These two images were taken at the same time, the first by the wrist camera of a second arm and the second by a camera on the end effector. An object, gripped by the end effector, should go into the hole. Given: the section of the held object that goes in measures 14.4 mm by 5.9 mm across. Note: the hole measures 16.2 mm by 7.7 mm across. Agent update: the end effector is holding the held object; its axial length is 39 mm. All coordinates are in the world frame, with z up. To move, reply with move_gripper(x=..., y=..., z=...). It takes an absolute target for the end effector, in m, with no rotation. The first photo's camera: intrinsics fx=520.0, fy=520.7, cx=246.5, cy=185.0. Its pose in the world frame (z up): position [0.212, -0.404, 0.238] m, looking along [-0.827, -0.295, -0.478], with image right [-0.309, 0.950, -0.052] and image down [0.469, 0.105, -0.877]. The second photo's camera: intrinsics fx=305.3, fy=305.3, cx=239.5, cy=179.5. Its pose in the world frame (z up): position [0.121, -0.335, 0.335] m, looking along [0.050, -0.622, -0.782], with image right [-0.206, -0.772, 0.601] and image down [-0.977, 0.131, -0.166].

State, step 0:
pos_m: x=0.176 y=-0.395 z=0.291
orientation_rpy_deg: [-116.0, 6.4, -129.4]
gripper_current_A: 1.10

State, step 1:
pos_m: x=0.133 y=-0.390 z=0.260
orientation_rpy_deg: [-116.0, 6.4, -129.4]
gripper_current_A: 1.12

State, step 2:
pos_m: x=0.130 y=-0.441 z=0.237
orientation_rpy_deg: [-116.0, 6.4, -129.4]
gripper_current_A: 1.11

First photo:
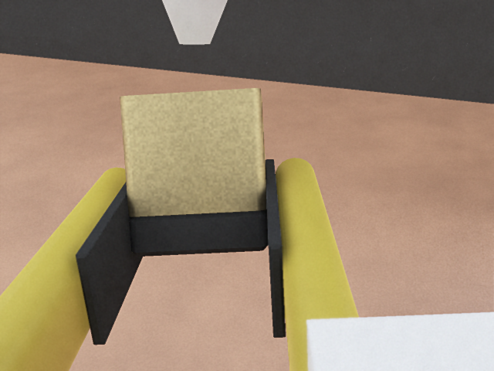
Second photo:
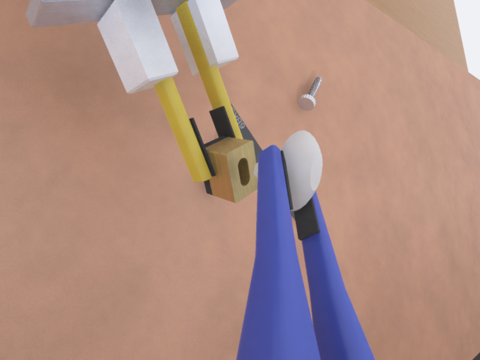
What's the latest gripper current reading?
1.11 A
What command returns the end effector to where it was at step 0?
move_gripper(x=0.176, y=-0.395, z=0.291)
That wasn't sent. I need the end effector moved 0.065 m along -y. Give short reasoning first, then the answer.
Now at x=0.130 y=-0.441 z=0.237
Move by x=0.000 y=-0.065 z=0.000
x: 0.130 + 0.000 = 0.130
y: -0.441 - 0.065 = -0.506
z: 0.237 + 0.000 = 0.237
Final answer: move_gripper(x=0.130, y=-0.506, z=0.237)
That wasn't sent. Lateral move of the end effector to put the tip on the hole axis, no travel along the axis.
move_gripper(x=0.127, y=-0.442, z=0.236)
